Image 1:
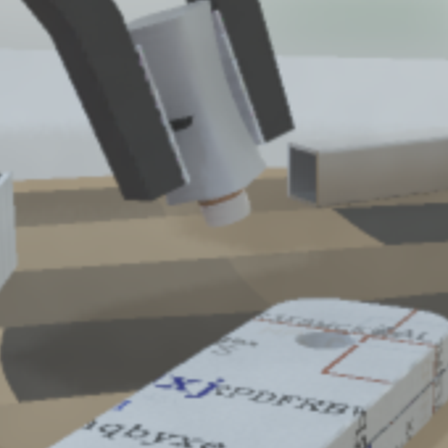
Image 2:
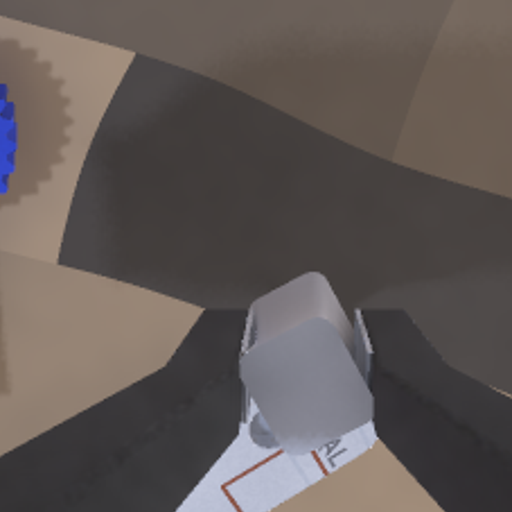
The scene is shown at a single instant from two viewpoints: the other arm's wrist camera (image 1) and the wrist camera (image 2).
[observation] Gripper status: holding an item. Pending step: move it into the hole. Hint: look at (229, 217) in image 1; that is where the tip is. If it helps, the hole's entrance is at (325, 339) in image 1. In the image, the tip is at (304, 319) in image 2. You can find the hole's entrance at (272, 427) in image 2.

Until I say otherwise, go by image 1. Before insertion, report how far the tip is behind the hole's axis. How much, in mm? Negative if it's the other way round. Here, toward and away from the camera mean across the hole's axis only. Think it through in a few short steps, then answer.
Image 1: tip at (229, 217), hole at (325, 339)
Image 2: tip at (304, 319), hole at (272, 427)
Let g be the gap along the axis, d the offset away from image 1's camera, and s the offset to the right in image 1
s ≈ -15.6 mm
In image 1 it looks 20.2 mm out along the axis: 0.95 g + 0.32 d + 0.01 s = 20.2
In image 2 it looks 12.8 mm across the axis (right is positive): 0.89 d + 0.46 s = 12.8
Solving: g = 13.9 mm, d = 22.4 mm
Answer: 22.4
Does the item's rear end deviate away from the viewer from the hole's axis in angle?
No
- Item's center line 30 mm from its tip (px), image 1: (168, 50)
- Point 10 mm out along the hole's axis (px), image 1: (326, 277)
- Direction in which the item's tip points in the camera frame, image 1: [0.31, 0.91, 0.27]
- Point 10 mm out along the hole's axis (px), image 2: (287, 454)
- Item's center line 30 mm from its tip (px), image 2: (306, 374)
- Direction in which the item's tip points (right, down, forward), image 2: [0.00, -0.25, 0.97]
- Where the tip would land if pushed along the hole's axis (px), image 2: (280, 289)
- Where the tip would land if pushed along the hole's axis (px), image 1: (229, 297)
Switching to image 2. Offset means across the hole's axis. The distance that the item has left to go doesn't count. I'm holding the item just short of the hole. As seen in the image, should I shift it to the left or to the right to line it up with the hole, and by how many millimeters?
To the left, 1.7 mm
